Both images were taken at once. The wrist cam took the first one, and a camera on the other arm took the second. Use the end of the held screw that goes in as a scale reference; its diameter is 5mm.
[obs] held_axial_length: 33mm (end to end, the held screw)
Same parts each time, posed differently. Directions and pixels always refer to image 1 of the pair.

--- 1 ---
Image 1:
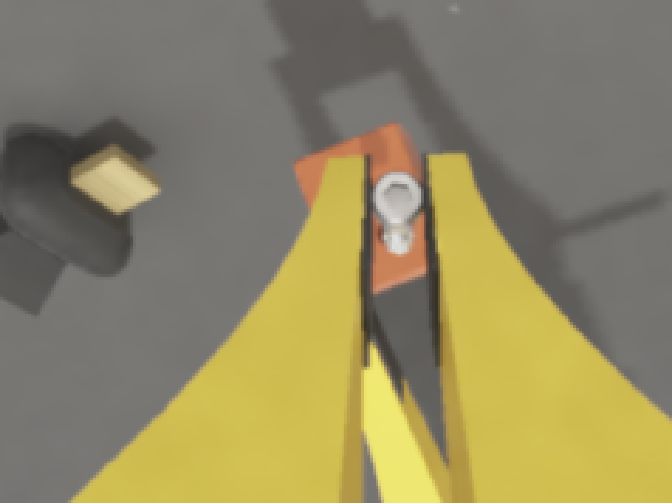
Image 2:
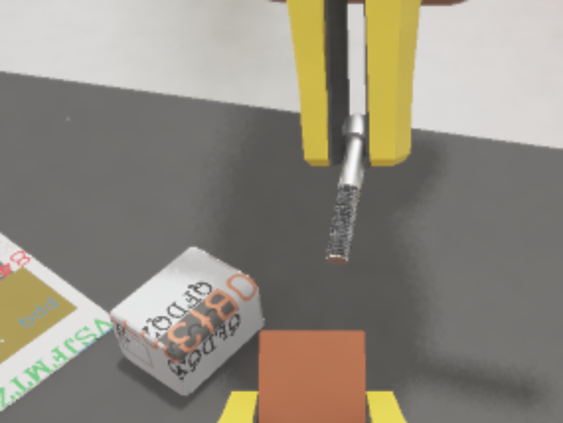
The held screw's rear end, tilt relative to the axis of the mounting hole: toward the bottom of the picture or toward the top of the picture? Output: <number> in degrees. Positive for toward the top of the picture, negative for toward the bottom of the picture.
9
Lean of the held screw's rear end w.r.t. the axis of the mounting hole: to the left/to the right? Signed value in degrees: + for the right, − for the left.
7
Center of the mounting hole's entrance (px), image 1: [393, 231]
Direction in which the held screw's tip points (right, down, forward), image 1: [0.02, 0.33, 0.94]
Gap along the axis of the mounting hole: 15.8 mm

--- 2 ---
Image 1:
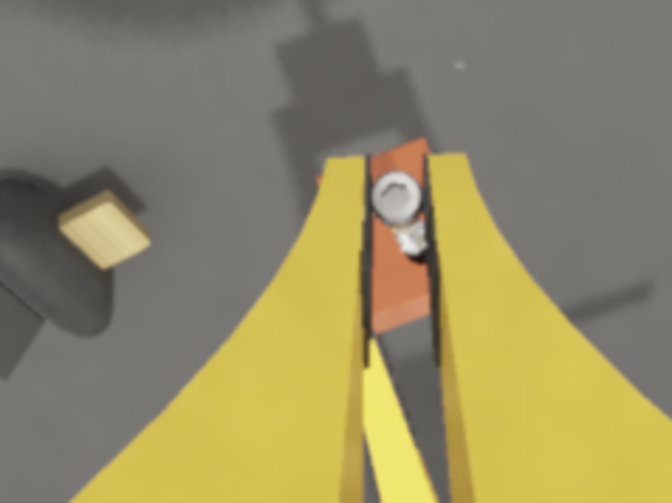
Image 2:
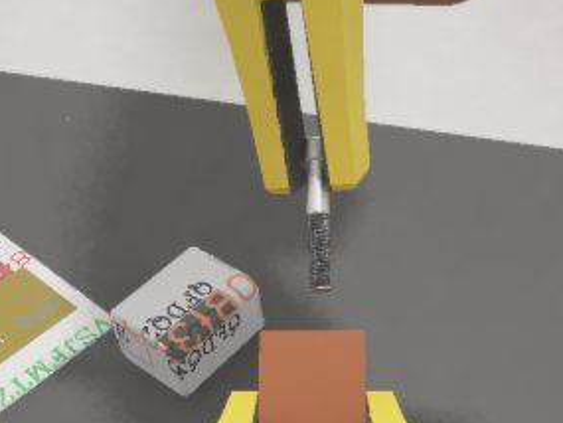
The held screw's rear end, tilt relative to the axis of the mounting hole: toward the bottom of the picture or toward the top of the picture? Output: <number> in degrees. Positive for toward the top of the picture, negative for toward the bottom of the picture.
0
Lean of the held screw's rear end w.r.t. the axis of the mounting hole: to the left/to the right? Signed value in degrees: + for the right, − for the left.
-1
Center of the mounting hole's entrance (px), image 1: [421, 247]
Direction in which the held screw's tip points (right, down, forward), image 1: [0.10, 0.33, 0.94]
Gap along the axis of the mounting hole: 10.0 mm

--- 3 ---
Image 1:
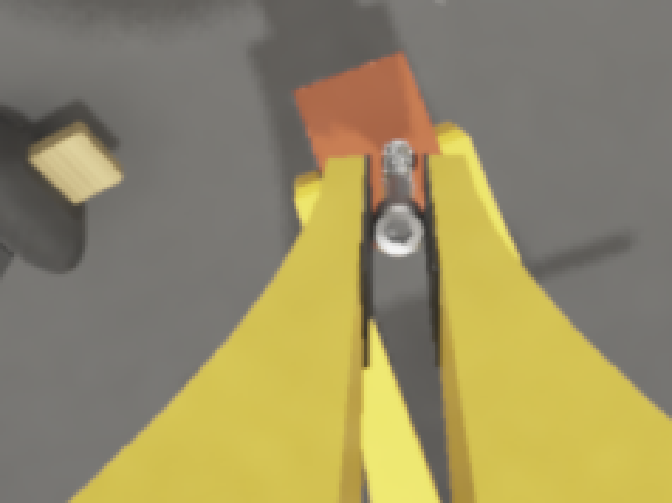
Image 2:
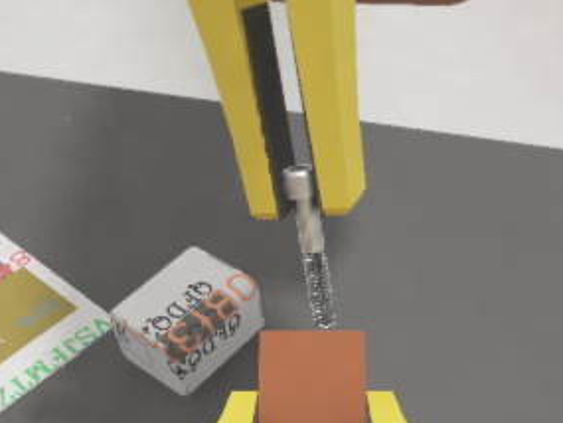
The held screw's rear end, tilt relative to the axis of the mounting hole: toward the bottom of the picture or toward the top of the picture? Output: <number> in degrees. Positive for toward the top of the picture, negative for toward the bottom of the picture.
-35
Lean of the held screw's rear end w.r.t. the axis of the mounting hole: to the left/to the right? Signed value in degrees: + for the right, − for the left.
2
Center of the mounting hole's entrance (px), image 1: [399, 160]
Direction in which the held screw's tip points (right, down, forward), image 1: [0.01, -0.26, 0.97]
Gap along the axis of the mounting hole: 3.0 mm

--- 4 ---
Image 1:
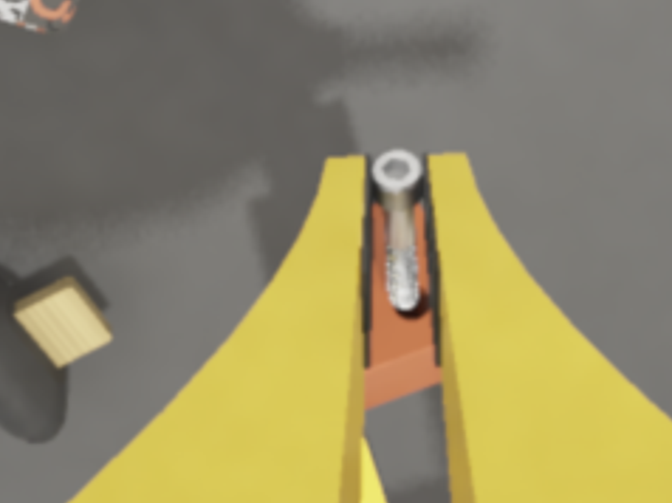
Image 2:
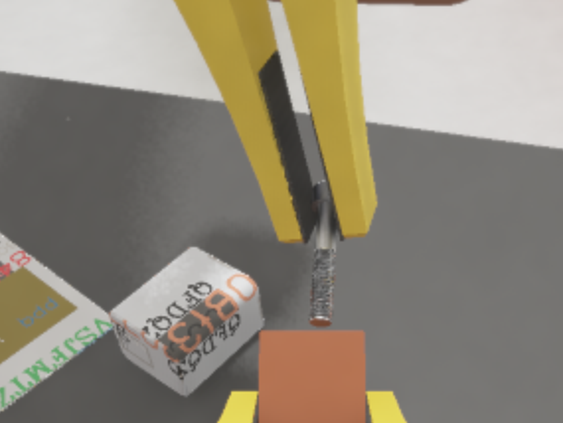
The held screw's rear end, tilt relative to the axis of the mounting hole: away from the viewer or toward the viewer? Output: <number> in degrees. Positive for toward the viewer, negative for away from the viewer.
-13
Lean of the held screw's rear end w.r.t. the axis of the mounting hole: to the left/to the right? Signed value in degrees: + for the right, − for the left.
0
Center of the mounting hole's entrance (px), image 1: [411, 302]
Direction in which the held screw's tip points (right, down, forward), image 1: [0.04, 0.69, 0.72]
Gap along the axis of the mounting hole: 3.1 mm

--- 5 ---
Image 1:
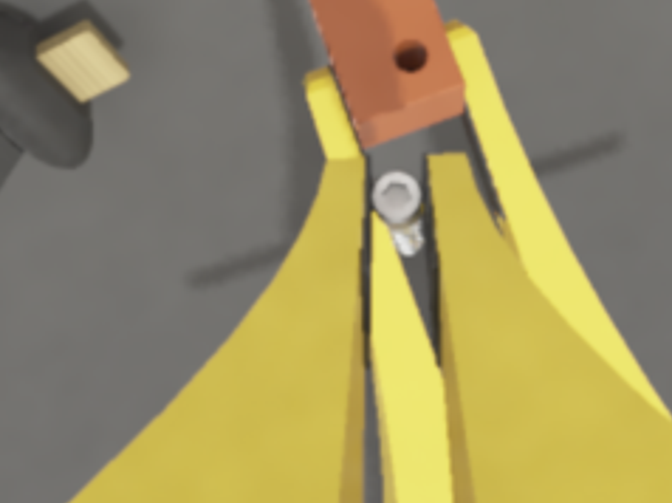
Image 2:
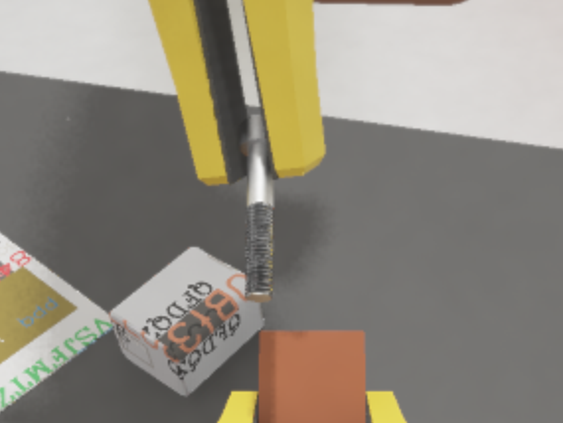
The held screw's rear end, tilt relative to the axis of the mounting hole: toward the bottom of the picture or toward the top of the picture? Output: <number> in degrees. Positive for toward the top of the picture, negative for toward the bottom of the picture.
5
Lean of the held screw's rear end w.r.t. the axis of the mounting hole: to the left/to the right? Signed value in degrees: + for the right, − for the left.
-2
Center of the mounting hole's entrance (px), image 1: [410, 56]
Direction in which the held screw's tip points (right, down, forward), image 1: [0.07, 0.34, 0.94]
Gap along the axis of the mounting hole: 1.8 mm
